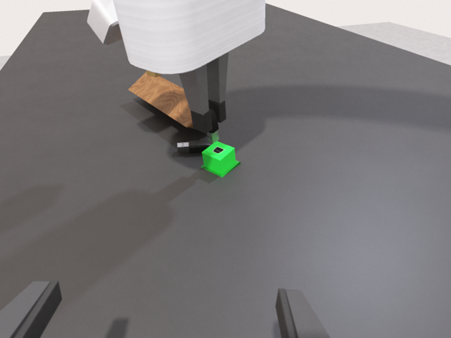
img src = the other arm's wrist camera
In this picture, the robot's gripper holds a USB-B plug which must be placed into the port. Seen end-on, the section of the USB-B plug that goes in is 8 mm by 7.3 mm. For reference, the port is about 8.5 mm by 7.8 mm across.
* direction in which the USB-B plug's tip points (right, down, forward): [0.13, 0.75, 0.65]
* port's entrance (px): (218, 150)
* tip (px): (213, 140)
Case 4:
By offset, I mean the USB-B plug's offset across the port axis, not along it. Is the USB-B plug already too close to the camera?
No
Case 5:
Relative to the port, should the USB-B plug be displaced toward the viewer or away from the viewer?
Toward the viewer
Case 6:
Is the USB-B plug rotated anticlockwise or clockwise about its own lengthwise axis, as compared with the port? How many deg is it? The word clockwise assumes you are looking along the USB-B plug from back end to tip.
Hard to tell from this view: probably between 40° clockwise and 5° anticlockwise. I'd look again from closer, or from another side.
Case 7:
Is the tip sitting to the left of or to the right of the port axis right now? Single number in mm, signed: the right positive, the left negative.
-3.3
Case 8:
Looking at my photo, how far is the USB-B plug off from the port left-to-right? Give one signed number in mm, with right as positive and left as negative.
-3.3 mm
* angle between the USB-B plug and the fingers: 4°
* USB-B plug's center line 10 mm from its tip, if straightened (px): (212, 131)
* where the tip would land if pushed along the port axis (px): (214, 148)
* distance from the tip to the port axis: 4.9 mm
